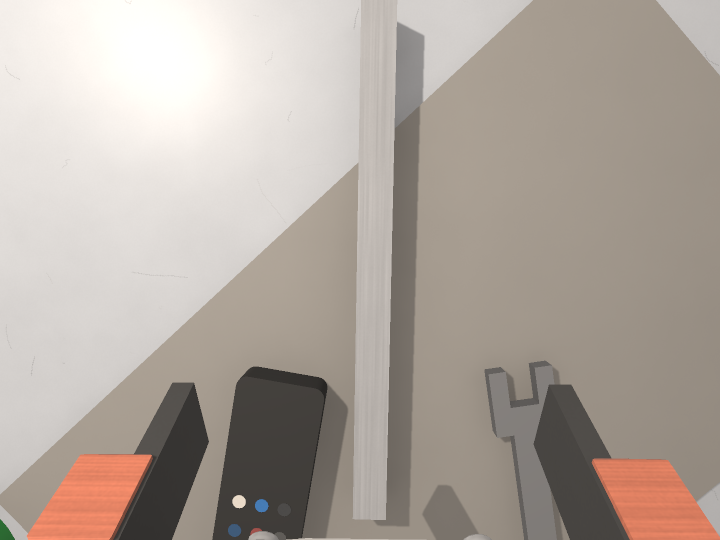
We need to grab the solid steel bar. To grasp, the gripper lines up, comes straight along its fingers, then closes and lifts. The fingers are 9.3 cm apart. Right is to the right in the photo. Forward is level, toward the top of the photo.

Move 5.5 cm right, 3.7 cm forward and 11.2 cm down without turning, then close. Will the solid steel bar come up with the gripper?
No.

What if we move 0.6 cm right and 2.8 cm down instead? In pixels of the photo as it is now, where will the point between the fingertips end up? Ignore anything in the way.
(387, 379)

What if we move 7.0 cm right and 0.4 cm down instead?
(617, 408)

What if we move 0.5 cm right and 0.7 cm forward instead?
(387, 386)

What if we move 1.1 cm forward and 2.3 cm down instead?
(370, 352)
